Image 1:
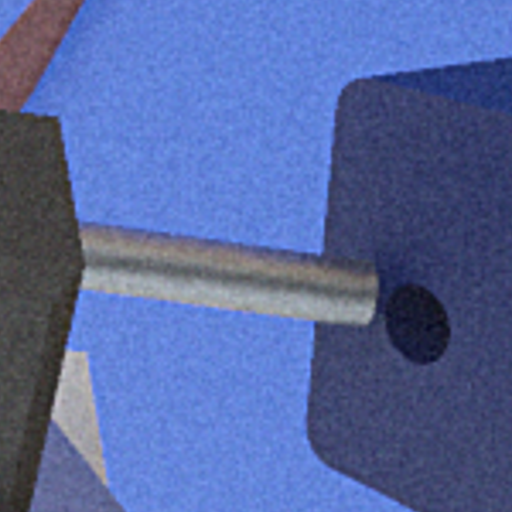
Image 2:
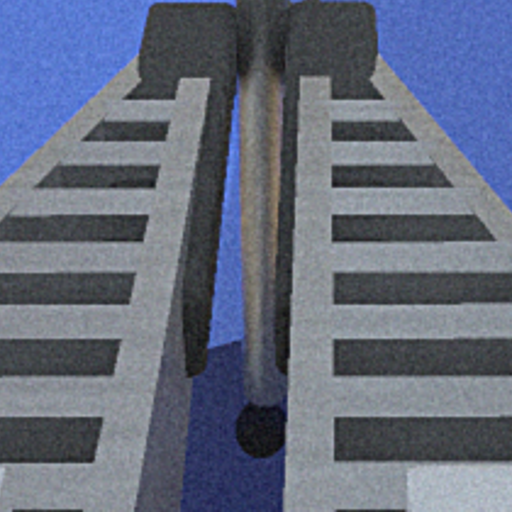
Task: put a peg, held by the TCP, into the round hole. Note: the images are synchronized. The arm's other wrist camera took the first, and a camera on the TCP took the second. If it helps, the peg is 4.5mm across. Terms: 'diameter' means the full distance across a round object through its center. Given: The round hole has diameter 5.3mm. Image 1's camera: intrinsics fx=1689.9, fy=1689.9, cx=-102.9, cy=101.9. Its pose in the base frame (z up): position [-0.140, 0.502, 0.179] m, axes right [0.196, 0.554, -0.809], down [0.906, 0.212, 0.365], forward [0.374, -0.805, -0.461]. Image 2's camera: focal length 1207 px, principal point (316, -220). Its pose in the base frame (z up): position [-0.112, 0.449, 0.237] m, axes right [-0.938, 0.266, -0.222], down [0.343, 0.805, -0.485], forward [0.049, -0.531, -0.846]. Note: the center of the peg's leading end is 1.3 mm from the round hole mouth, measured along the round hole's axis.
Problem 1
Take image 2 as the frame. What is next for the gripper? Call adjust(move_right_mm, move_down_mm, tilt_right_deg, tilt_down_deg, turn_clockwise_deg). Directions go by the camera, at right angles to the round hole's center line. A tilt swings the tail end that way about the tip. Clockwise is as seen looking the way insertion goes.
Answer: adjust(-0.3, 3.5, 2, 33, 0)
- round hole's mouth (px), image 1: (416, 324)
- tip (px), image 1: (365, 294)
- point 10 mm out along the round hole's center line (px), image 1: (309, 352)
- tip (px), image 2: (265, 386)
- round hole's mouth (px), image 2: (261, 428)
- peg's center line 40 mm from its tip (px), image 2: (261, 53)
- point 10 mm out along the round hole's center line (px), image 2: (262, 415)
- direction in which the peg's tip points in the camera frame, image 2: [-0.01, 0.92, 0.39]
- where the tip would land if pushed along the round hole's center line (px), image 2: (265, 388)
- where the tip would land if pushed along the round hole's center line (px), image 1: (378, 290)
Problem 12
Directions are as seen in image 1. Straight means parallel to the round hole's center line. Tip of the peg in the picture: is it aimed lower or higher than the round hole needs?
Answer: lower
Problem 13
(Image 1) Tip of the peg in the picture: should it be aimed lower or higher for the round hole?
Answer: higher
